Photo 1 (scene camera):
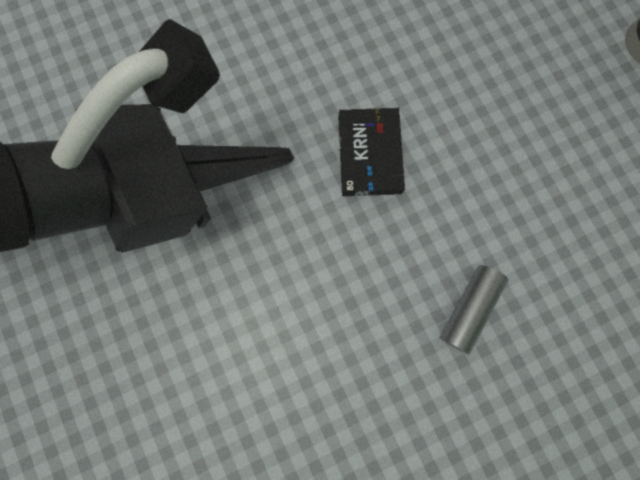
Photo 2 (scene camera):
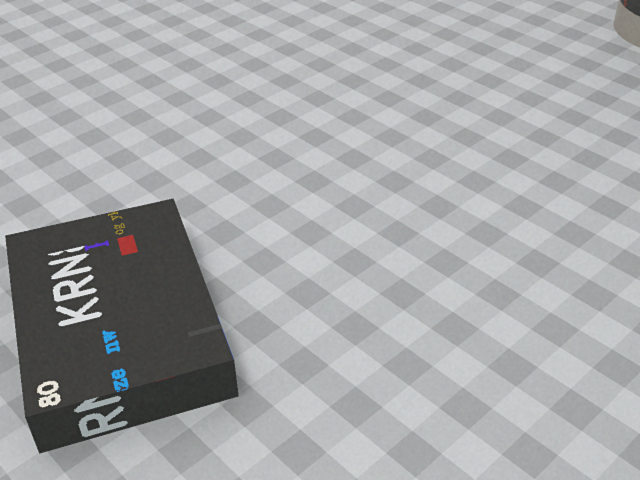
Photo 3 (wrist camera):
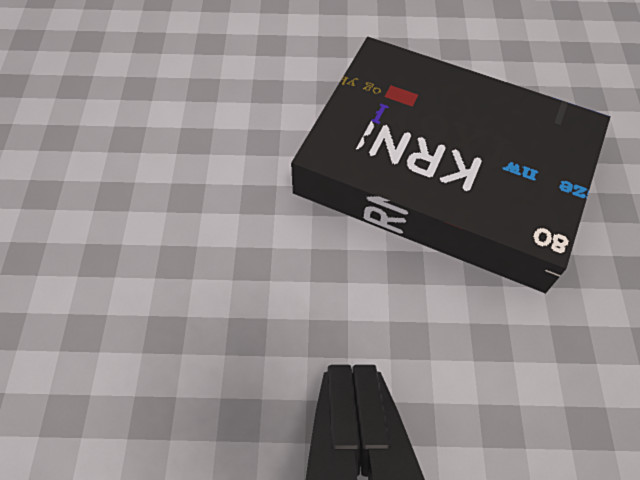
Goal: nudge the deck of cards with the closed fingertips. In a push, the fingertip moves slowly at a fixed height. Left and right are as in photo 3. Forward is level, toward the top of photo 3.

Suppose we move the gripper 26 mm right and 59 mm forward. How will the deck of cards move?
It slides along with almost no turn.

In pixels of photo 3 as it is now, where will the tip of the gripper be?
[431, 187]

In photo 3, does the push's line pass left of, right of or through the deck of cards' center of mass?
Through it
